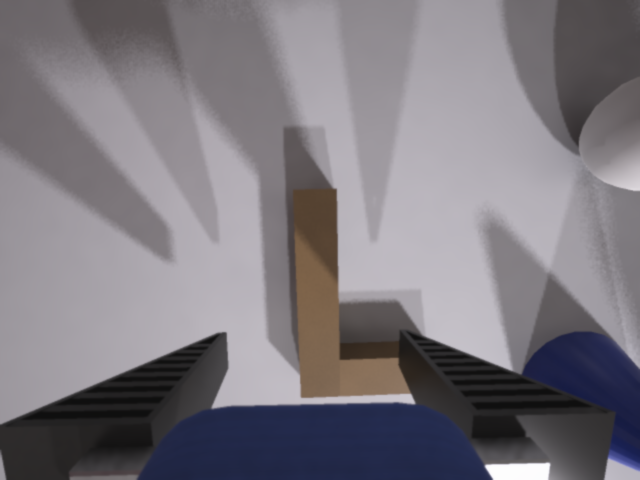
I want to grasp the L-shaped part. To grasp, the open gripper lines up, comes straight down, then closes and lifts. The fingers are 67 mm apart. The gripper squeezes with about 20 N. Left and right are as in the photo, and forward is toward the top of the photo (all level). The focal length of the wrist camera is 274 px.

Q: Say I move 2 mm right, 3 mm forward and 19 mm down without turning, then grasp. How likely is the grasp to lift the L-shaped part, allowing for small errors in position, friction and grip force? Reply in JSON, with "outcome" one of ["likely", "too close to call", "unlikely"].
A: {"outcome": "likely"}

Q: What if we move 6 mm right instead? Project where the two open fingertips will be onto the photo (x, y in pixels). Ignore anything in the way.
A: [242, 350] and [413, 347]

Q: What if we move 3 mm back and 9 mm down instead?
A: [234, 346] and [392, 344]

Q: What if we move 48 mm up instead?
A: [159, 469] and [465, 461]

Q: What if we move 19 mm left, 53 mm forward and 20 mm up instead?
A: [129, 214] and [361, 213]

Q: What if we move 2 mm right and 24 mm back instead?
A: [236, 406] and [402, 402]
